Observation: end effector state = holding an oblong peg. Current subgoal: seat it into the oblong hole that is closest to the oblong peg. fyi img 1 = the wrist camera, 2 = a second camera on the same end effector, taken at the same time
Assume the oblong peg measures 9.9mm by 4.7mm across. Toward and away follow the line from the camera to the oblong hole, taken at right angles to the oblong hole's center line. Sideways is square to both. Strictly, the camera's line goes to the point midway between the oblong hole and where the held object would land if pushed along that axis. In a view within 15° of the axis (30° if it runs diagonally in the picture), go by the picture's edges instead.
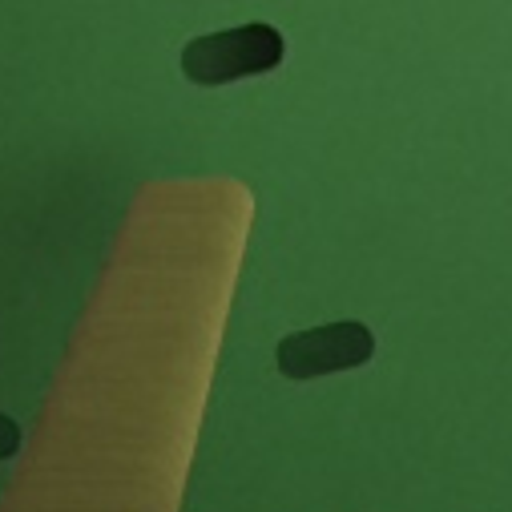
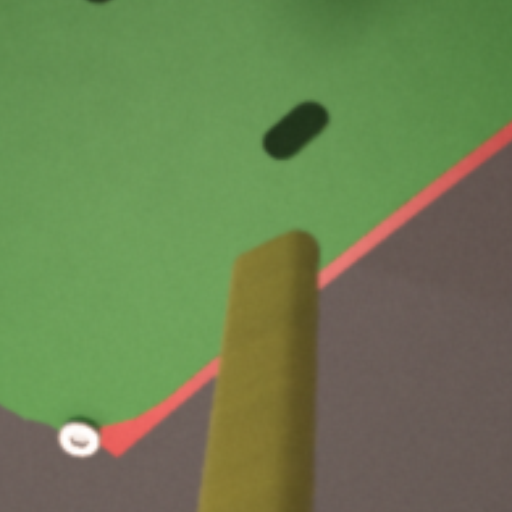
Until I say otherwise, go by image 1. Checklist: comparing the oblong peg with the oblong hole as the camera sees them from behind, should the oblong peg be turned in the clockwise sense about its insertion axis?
No
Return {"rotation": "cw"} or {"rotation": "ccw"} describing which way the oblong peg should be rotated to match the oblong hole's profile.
{"rotation": "ccw"}
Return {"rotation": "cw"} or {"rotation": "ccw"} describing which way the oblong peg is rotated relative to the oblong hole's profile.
{"rotation": "cw"}
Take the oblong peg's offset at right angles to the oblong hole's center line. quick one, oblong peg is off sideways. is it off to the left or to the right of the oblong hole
to the right
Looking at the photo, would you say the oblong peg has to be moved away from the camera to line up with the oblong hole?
No
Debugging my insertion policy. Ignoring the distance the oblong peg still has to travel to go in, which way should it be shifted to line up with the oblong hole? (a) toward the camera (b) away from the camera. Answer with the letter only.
a
